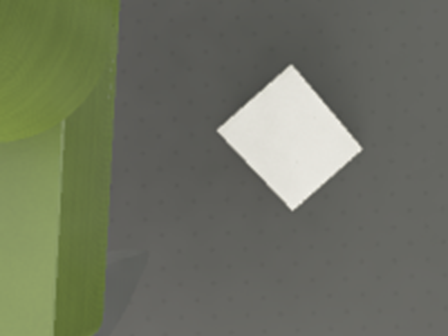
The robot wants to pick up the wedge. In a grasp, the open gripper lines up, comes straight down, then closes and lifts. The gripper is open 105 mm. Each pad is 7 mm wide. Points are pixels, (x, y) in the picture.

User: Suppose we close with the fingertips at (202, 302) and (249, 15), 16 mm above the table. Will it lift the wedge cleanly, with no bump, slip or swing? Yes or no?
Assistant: No
